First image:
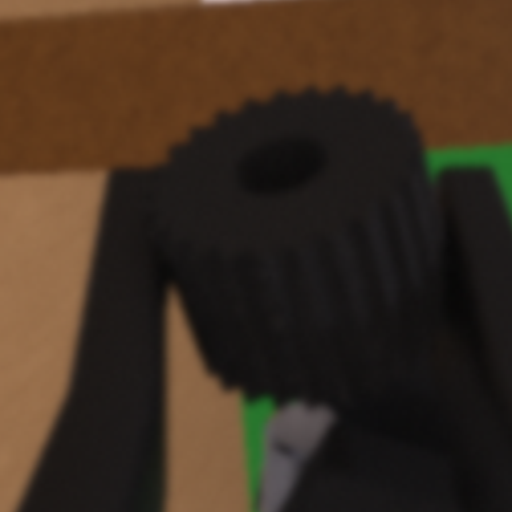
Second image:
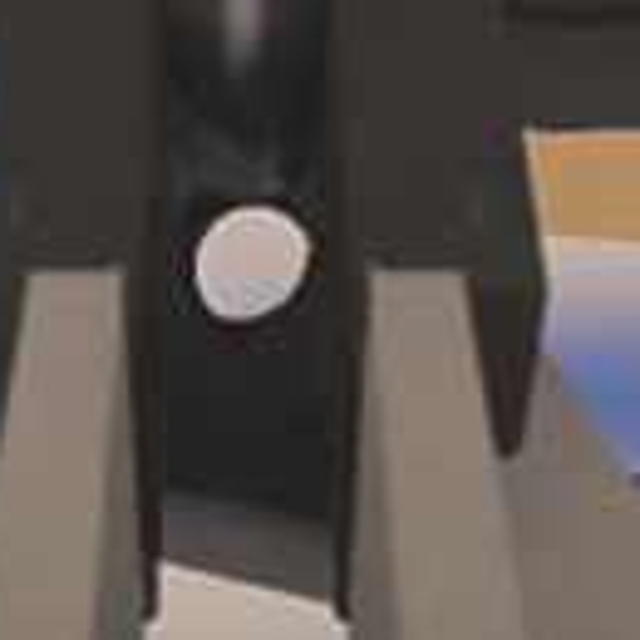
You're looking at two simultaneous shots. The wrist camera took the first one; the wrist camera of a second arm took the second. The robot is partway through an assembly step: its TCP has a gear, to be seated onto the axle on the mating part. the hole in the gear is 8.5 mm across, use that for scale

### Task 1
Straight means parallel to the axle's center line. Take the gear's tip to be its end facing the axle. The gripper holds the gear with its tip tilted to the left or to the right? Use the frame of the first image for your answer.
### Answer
The tip is tilted to the right.
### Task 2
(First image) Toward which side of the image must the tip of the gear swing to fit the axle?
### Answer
Left
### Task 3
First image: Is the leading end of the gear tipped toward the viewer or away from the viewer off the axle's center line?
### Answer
Away
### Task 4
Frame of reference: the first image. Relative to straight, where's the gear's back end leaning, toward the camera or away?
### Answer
It's leaning toward the camera.
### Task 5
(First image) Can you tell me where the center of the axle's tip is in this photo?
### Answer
[305, 426]
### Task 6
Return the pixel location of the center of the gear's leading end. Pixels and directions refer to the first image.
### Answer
[325, 315]
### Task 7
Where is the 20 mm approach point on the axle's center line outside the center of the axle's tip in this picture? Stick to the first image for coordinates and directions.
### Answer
[317, 270]
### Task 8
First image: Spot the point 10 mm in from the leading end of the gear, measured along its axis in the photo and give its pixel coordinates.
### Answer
[301, 234]
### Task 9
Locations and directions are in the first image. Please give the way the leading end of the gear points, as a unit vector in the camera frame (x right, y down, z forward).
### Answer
[0.28, 0.85, 0.44]
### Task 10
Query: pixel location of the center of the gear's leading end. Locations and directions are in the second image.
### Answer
[238, 246]
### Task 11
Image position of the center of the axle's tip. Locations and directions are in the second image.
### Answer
[247, 135]
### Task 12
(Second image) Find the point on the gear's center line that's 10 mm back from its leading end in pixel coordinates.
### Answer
[248, 259]
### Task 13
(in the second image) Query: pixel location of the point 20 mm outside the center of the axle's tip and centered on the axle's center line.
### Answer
[249, 261]
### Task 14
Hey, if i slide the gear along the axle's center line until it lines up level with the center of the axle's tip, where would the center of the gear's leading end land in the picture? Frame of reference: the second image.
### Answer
[236, 153]
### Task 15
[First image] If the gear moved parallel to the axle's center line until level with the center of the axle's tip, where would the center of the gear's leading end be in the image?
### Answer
[317, 423]
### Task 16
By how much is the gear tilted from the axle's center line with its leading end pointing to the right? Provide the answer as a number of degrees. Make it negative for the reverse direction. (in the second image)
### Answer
-3
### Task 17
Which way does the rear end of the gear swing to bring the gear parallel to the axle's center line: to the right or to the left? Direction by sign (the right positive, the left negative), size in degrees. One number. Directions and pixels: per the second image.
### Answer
-3
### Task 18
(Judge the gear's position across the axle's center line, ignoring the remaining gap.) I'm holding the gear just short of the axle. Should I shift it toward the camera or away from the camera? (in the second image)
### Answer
I should shift it away from the camera.
